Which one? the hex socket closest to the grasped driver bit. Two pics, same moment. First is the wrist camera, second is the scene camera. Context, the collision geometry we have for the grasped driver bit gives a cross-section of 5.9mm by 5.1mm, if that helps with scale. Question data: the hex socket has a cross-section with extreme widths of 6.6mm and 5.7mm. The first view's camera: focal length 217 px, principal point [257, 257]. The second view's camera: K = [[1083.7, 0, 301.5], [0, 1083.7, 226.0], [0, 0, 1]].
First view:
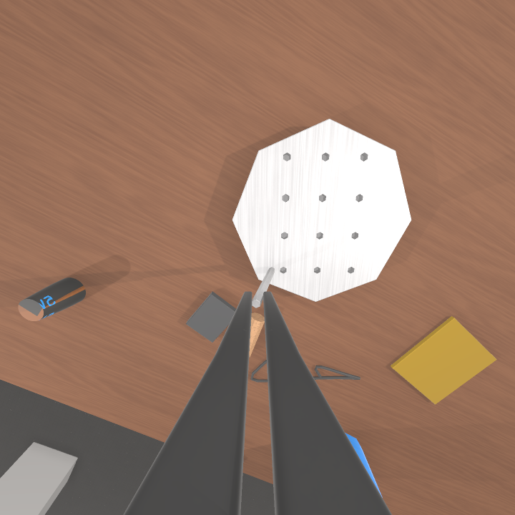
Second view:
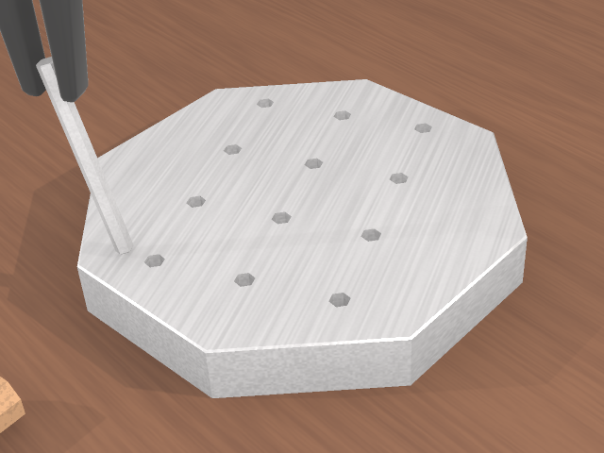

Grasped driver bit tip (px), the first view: [271, 269]
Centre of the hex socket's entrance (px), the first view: [283, 270]
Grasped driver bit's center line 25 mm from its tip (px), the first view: [267, 279]
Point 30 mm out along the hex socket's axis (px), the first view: [287, 282]
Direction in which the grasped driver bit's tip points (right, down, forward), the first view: [0.21, -0.25, 0.95]
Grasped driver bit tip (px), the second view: [125, 249]
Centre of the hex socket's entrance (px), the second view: [154, 260]
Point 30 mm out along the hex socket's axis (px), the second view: [140, 182]
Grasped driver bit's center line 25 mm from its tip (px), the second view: [97, 183]
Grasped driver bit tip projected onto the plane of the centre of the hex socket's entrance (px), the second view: [125, 253]
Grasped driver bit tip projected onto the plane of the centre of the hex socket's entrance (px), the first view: [271, 269]
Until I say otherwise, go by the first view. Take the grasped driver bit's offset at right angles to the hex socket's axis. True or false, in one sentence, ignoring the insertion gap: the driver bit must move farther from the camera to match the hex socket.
True, it must move farther from the camera.
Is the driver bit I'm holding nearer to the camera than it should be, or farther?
It's nearer than it should be.
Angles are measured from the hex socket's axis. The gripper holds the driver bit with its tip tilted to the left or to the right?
The tip is tilted to the right.
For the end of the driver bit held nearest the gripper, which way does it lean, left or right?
left
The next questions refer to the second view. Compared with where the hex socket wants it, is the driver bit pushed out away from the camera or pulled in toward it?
Pushed out
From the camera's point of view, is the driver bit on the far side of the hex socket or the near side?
The far side
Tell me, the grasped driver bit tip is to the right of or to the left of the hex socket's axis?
Left
